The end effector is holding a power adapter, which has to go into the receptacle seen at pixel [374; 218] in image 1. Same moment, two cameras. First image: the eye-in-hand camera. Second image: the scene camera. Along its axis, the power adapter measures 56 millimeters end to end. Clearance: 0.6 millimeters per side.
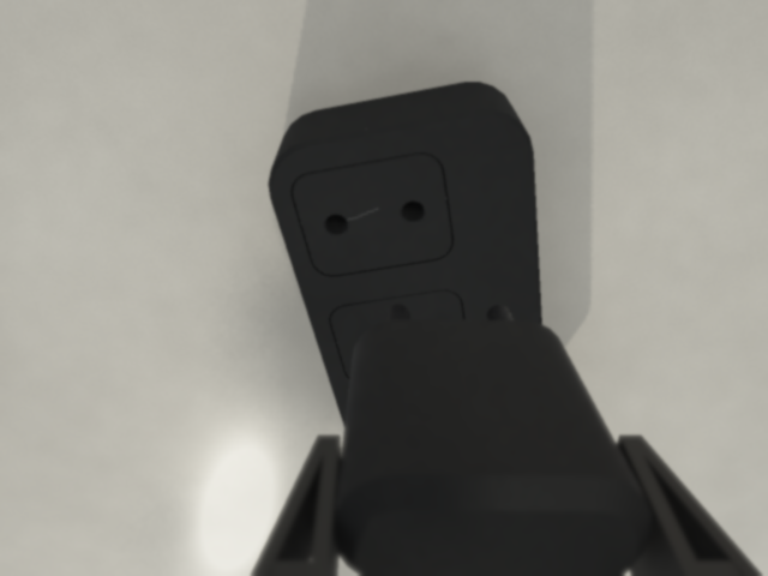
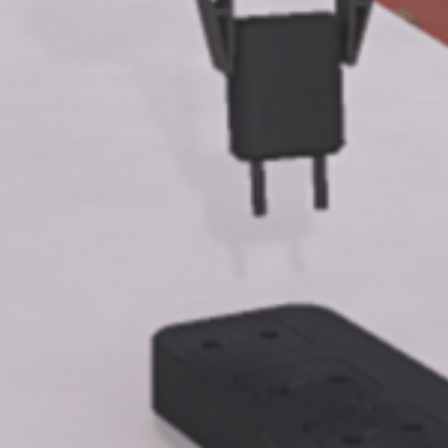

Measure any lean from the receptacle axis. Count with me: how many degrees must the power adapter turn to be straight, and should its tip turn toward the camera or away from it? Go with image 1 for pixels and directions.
11 degrees, toward the camera.
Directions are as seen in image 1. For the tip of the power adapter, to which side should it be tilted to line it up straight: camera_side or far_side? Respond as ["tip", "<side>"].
["tip", "camera_side"]
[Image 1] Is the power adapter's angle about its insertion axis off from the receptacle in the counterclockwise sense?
No.
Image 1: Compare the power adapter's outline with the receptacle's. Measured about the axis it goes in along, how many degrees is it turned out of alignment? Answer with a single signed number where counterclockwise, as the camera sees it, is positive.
-11 degrees
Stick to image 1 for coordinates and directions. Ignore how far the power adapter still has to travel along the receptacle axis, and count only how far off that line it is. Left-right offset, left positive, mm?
-14.2 mm
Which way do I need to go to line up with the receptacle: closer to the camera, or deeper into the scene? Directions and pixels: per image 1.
Closer to the camera.
